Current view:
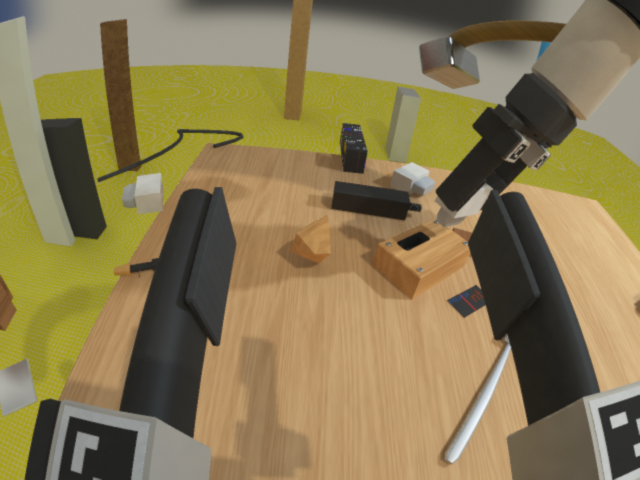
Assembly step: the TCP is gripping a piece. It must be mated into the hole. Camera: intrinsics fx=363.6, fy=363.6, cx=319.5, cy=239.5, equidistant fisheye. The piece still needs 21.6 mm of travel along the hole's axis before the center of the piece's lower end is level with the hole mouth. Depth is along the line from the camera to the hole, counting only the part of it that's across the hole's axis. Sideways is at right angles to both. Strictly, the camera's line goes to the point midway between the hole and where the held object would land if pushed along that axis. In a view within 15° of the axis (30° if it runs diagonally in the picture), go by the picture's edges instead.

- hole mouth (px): (414, 240)
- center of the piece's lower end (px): (447, 222)
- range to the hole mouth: 28.0 cm
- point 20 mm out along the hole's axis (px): (421, 219)
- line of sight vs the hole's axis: 55°
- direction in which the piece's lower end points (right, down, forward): [-0.33, 0.75, 0.57]
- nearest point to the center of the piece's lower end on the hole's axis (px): (421, 217)
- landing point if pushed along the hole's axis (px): (439, 244)
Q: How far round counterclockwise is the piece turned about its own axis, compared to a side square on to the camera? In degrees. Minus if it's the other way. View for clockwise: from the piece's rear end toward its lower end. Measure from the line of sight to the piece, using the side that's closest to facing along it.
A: -22
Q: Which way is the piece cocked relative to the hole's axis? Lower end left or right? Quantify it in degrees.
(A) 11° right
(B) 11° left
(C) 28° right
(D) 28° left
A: B
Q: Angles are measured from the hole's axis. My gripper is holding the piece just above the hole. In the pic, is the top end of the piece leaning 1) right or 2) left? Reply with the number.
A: 1
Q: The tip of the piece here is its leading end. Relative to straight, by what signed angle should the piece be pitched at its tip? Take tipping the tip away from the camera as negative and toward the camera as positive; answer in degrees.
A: -7°
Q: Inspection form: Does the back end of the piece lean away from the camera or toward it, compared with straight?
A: The back end leans 7° away from the camera.
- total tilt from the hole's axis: 13°
